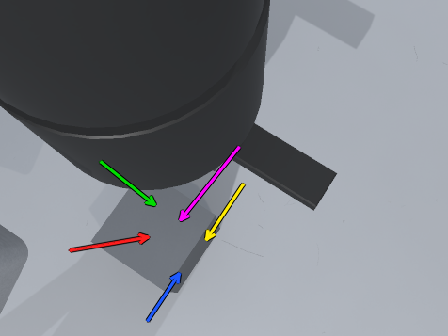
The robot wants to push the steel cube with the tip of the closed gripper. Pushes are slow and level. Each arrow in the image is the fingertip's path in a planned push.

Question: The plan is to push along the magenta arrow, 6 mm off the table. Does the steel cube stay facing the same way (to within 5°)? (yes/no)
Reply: yes
